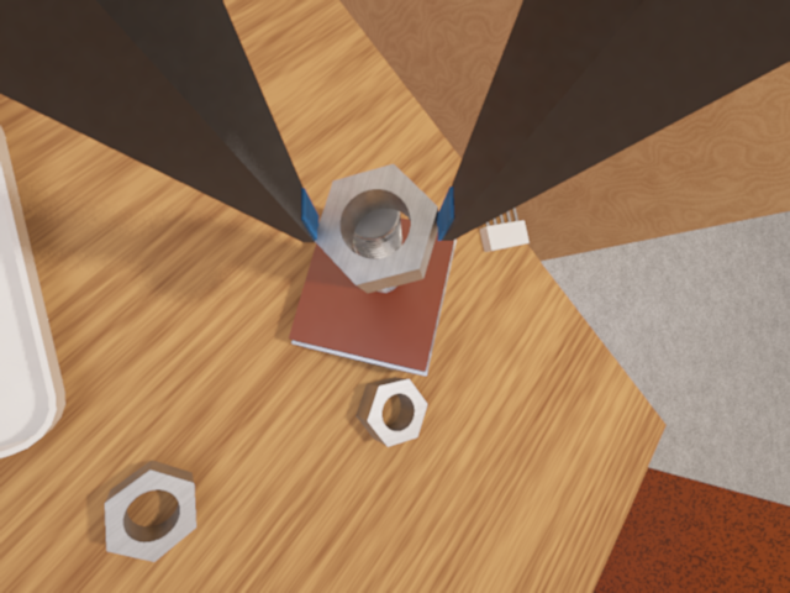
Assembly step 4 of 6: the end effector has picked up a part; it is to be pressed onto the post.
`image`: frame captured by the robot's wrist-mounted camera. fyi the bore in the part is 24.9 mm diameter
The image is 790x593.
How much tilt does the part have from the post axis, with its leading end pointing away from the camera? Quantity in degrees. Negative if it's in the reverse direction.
4
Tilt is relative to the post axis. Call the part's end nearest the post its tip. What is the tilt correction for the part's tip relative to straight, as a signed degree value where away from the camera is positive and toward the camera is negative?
-4°
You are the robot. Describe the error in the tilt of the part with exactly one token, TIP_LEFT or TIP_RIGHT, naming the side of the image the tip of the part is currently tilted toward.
TIP_RIGHT
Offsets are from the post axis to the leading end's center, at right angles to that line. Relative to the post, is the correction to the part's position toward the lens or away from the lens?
Away from the lens
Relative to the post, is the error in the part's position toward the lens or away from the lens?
Toward the lens
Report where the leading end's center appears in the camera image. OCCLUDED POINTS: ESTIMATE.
(384, 239)
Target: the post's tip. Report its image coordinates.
(371, 211)
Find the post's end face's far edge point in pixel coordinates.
(367, 187)
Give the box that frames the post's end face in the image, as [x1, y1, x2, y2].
[344, 187, 398, 237]
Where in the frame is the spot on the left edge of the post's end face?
(344, 216)
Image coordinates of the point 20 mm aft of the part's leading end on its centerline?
(375, 223)
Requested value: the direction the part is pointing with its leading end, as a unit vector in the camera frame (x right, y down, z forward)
[0.13, 0.13, 0.98]
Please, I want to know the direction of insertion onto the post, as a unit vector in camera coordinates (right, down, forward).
[0.02, 0.22, 0.98]
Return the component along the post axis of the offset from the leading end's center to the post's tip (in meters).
0.003 m
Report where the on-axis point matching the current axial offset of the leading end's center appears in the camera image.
(370, 208)
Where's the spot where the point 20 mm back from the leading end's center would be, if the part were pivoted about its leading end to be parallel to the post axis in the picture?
(381, 218)
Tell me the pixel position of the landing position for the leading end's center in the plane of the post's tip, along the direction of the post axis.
(384, 241)
